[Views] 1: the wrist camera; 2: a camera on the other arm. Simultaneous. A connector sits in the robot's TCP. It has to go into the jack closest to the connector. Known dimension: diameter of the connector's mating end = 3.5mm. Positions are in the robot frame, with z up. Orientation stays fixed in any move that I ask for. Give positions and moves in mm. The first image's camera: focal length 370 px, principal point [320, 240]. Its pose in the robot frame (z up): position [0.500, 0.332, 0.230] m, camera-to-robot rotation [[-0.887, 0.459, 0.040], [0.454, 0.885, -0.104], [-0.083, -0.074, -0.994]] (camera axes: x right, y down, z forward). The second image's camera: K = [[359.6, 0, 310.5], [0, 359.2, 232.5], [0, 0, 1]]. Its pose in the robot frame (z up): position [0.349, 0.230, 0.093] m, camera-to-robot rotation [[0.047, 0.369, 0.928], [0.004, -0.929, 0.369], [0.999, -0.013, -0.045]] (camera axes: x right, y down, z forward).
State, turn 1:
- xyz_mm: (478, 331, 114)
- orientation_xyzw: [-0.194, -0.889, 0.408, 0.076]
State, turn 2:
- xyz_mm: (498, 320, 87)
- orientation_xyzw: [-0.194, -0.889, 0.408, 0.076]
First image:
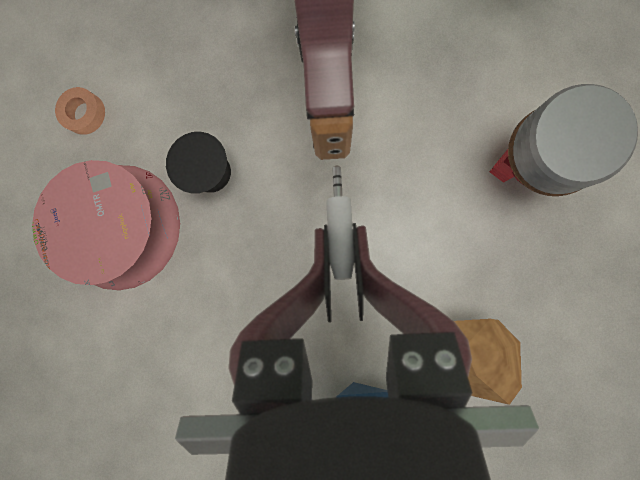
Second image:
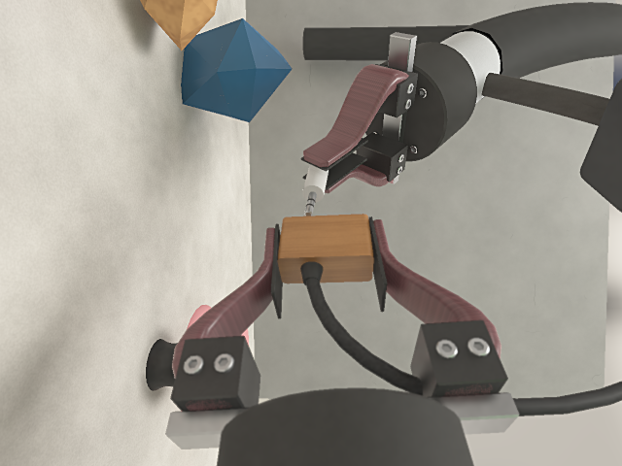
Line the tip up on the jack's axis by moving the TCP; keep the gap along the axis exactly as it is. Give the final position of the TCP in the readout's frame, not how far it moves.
(498, 320, 89)

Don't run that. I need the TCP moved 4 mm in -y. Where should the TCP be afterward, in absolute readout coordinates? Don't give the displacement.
(498, 316, 87)

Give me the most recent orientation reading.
[-0.194, -0.889, 0.408, 0.076]
